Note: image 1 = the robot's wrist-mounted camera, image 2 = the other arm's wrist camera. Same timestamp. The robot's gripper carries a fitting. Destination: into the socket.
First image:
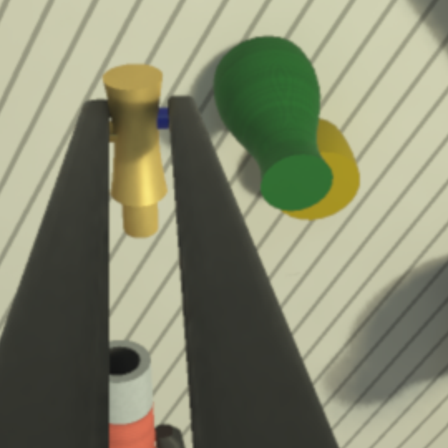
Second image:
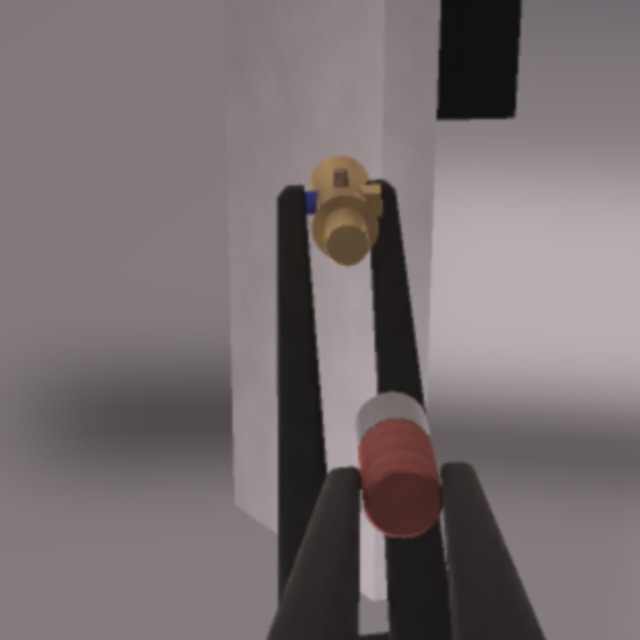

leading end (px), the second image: (347, 245)
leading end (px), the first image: (141, 228)
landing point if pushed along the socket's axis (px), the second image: (350, 266)
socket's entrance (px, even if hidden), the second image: (390, 425)
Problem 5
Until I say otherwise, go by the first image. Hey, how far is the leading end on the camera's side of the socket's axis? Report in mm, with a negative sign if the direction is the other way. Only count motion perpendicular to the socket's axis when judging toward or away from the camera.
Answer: -23.9
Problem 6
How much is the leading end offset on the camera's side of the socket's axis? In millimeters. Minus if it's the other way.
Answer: -23.9
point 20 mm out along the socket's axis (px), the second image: (382, 371)
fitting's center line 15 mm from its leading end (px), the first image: (136, 154)
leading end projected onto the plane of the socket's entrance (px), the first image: (143, 270)
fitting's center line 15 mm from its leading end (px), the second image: (343, 213)
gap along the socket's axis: 9.1 mm
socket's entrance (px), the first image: (118, 360)
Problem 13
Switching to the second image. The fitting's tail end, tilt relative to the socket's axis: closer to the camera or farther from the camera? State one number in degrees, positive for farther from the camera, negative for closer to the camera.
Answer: 0
